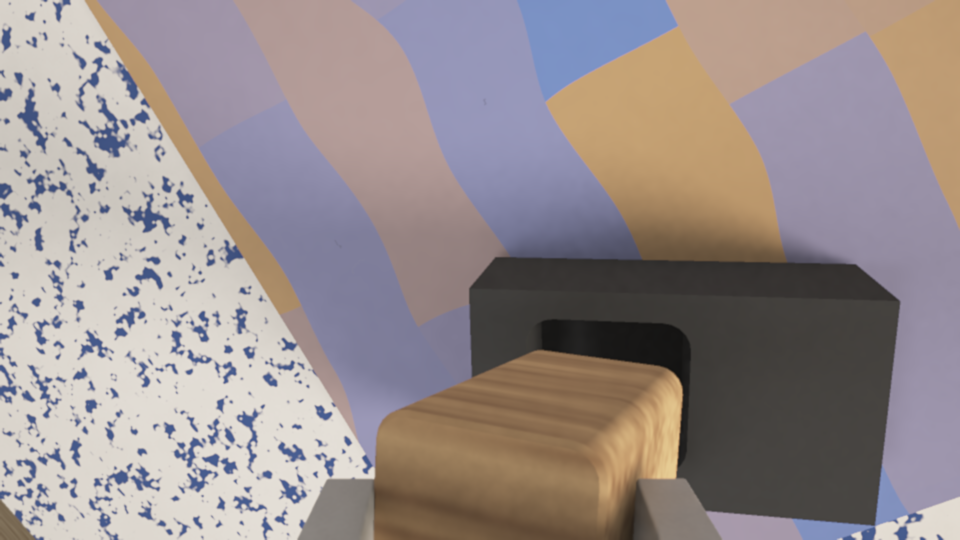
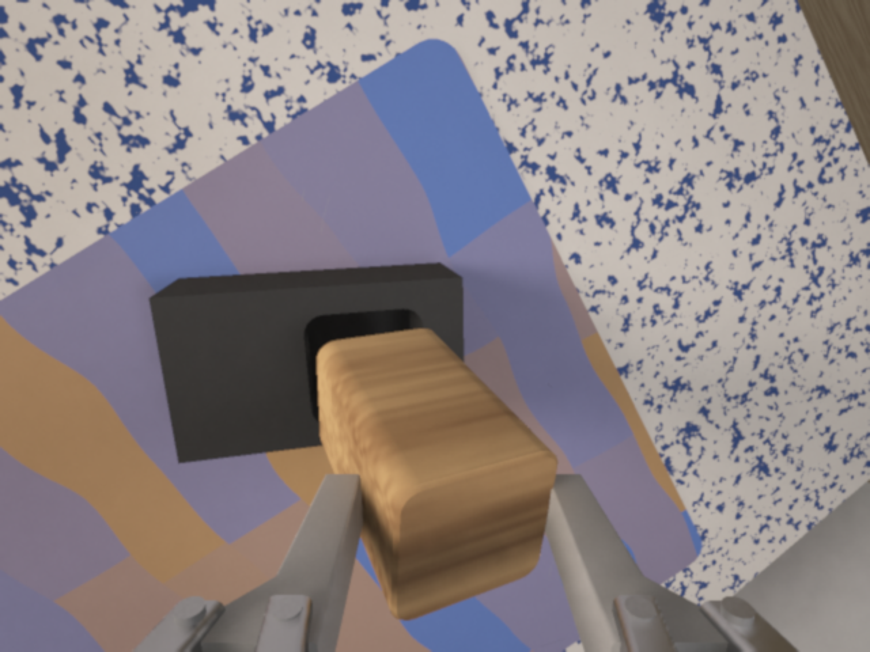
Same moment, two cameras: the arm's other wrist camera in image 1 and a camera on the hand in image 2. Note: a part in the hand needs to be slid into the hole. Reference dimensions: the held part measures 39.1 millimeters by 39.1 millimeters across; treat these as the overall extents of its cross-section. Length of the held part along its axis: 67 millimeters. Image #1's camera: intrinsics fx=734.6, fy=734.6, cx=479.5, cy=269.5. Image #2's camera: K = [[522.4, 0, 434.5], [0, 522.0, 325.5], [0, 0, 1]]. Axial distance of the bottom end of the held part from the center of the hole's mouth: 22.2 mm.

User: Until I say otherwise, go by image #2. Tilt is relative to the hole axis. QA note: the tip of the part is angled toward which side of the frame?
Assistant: Left
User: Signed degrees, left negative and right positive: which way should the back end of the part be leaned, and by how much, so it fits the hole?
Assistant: -10°
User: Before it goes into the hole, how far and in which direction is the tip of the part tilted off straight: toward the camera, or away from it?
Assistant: 13° toward the camera
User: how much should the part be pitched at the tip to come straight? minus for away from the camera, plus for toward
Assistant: -13°
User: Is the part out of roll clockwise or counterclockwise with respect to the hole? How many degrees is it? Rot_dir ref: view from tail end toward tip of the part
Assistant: clockwise, 2 degrees
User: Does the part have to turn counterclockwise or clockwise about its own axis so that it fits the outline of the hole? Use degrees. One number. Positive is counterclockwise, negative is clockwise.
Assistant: 2
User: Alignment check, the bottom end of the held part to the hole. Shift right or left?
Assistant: left
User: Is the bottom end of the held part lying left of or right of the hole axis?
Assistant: right
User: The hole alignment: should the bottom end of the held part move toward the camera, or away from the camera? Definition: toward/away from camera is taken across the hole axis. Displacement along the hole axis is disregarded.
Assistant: away
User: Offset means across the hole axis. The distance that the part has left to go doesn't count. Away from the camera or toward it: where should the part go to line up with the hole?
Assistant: Away from it
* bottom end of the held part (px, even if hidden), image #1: [594, 438]
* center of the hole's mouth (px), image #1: [606, 397]
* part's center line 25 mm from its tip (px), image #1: [561, 470]
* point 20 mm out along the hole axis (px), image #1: [602, 431]
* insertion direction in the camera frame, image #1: [0.21, -0.24, 0.95]
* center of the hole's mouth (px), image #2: [367, 368]
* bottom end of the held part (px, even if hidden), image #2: [378, 387]
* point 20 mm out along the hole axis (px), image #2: [372, 388]
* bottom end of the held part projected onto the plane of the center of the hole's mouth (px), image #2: [372, 364]
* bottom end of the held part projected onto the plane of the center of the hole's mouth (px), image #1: [599, 400]
